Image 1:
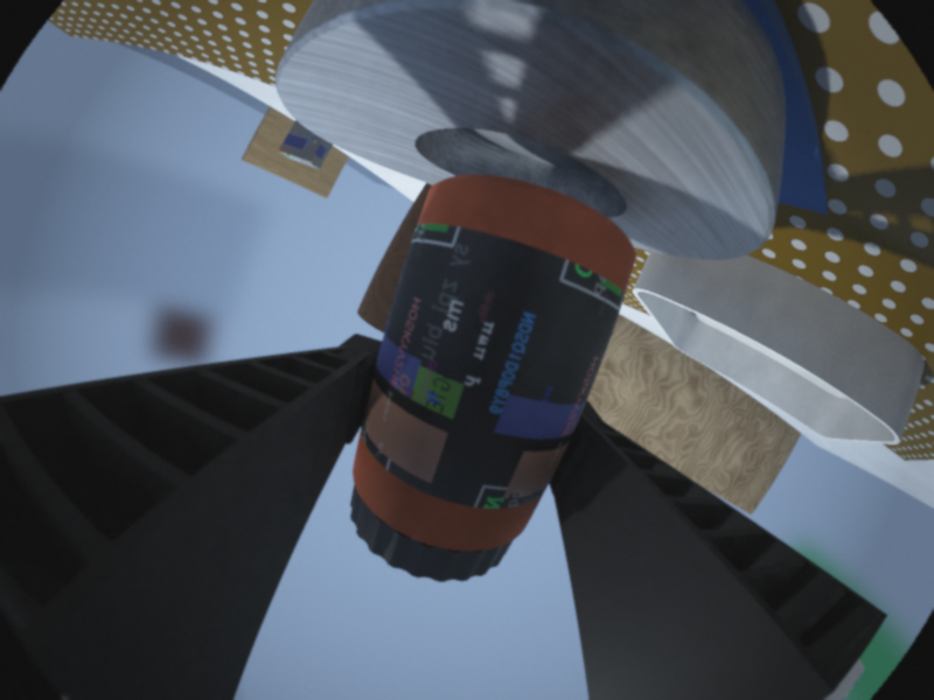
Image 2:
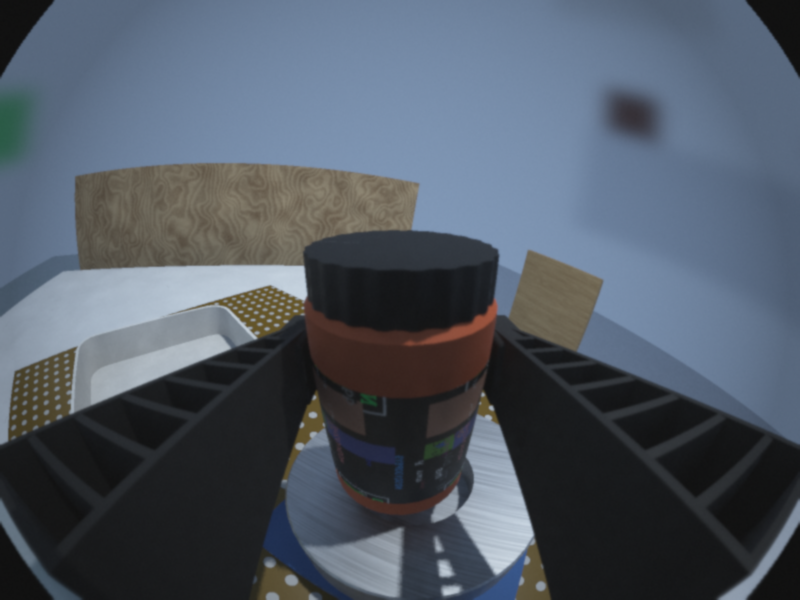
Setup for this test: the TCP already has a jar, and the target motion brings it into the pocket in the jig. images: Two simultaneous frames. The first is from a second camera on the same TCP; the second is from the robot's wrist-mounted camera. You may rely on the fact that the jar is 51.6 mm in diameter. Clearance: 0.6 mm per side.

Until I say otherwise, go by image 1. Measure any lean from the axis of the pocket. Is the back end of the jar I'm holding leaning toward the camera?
Yes.

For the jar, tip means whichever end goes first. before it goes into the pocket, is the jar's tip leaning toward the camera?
no

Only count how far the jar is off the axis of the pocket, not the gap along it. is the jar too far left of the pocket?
no
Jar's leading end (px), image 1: x=534, y=219
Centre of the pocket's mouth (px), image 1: x=519, y=178
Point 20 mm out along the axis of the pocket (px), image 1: x=495, y=253
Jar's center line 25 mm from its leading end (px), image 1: x=502, y=315
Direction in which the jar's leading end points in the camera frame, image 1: [0.31, -0.94, -0.18]
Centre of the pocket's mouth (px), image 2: x=413, y=474
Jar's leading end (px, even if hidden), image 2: x=398, y=462
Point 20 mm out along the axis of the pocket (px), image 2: x=414, y=443
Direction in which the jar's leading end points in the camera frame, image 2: [-0.01, 0.93, 0.38]
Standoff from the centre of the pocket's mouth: 0.0088 m
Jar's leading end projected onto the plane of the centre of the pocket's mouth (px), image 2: x=398, y=475
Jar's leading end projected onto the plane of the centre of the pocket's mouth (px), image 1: x=544, y=186

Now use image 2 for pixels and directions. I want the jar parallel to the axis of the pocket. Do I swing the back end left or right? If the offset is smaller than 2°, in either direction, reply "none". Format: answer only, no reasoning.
none
